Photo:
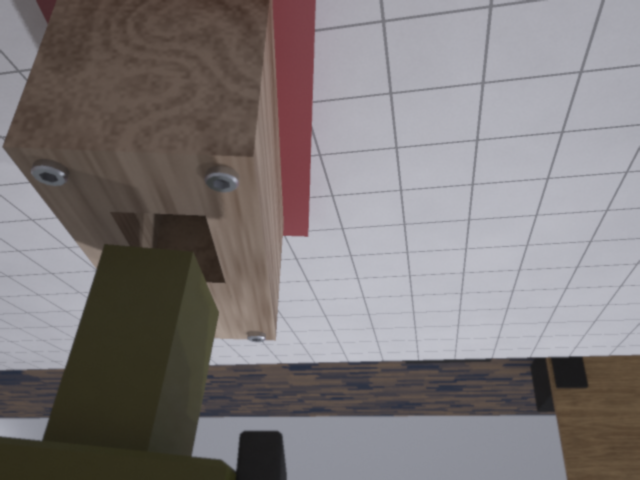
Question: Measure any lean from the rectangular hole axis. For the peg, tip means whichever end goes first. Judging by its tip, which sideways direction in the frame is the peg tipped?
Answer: Right
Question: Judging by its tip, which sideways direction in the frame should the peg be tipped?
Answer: Left
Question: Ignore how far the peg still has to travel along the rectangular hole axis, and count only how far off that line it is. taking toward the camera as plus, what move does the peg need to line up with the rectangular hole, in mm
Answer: -4.1 mm
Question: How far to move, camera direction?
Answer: 4.1 mm away from the camera.
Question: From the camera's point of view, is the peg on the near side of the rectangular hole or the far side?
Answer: The near side.
